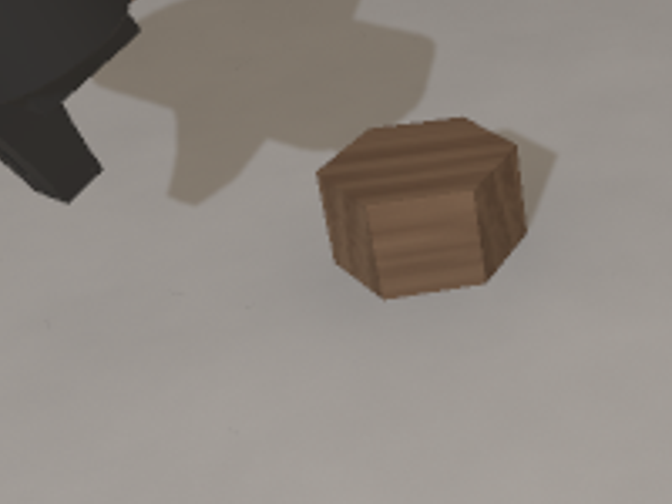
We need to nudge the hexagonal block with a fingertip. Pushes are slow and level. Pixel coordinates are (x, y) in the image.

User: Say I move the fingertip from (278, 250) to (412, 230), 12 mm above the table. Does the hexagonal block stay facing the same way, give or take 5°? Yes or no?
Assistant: No
